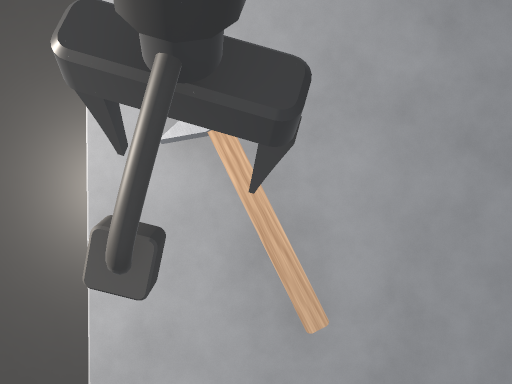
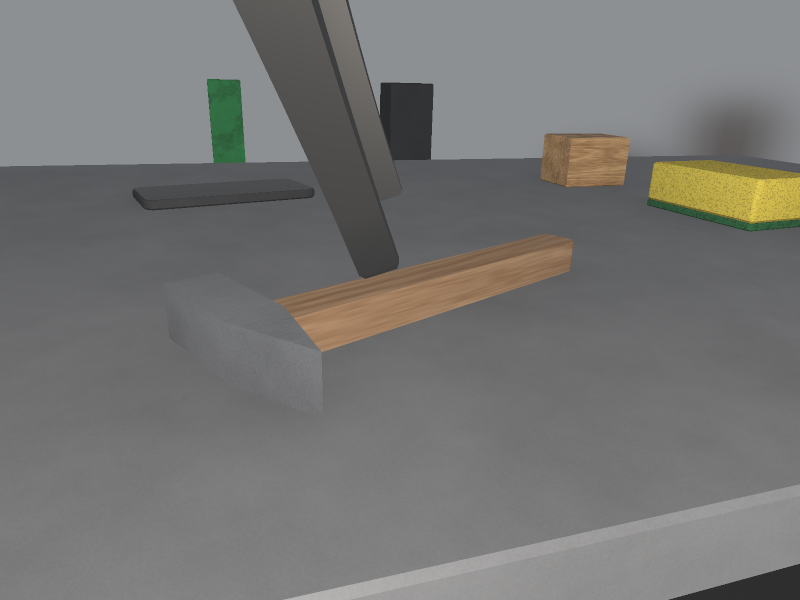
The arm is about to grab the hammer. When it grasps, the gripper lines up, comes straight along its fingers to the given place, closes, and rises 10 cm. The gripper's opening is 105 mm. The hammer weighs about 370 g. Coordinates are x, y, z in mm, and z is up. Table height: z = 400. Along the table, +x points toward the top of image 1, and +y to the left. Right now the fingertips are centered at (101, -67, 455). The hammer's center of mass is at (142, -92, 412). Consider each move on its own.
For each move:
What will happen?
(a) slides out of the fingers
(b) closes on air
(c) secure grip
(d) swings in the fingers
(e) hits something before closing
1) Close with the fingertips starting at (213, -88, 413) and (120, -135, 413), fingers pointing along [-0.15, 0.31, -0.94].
c
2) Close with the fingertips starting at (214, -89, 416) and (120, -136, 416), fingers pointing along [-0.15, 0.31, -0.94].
c
